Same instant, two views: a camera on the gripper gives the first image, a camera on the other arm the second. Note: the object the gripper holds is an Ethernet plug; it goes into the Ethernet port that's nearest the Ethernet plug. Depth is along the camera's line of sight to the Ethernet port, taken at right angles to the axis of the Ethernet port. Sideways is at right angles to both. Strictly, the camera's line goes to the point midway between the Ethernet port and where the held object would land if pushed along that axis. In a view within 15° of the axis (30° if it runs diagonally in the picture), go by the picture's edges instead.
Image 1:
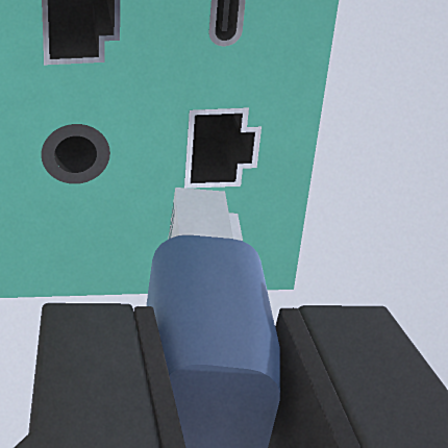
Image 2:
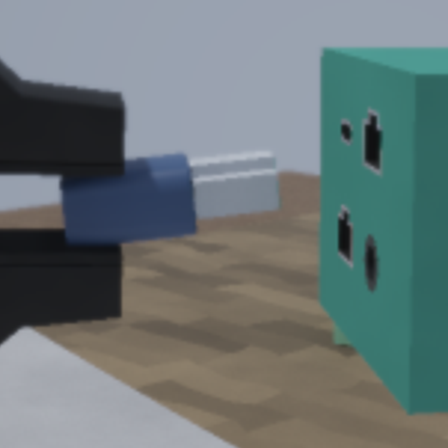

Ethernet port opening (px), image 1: (215, 149)
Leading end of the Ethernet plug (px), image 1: (194, 224)
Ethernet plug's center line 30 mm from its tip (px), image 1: (209, 369)
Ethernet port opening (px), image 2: (372, 146)
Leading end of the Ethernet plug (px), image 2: (274, 183)
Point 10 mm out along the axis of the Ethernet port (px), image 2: (318, 147)
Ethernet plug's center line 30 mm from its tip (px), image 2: (107, 202)
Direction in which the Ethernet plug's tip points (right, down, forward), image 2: [0.98, -0.11, 0.17]
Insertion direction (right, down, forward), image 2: [0.97, -0.02, 0.23]
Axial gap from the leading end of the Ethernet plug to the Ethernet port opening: 18 mm
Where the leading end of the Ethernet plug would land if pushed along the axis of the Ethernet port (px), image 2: (374, 180)
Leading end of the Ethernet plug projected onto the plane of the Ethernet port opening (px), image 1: (175, 159)
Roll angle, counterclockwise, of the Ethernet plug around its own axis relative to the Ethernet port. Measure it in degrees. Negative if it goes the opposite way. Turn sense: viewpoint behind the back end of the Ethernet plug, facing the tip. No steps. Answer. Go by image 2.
-4
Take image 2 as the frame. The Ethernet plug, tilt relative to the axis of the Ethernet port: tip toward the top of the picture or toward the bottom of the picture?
Up
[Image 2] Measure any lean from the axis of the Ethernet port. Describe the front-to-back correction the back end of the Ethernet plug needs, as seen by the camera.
Leaning toward the camera
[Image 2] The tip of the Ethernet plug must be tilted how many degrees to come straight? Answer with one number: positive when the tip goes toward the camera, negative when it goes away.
-3°
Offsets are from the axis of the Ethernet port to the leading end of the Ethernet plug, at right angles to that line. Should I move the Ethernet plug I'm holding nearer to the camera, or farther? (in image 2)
I should move it farther.
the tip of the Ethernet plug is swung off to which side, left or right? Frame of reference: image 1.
right
